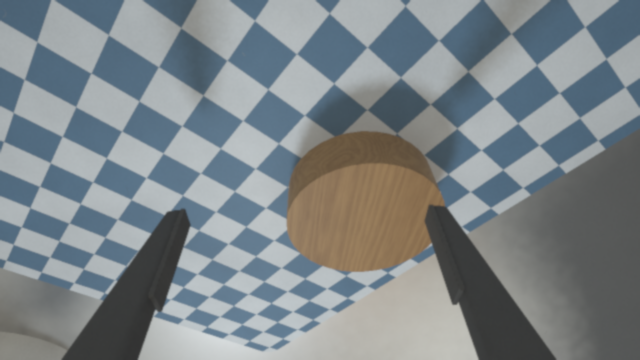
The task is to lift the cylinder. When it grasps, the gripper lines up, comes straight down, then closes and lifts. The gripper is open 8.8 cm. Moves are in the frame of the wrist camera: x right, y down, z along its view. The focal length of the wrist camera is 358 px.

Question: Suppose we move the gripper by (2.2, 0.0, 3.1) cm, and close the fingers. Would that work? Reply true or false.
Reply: true

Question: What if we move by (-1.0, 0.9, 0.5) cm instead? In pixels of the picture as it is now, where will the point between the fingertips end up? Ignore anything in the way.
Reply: (282, 235)

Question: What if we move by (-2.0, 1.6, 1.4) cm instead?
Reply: (260, 249)

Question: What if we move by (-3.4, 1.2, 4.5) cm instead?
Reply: (243, 230)

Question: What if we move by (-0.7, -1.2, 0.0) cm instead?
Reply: (288, 182)
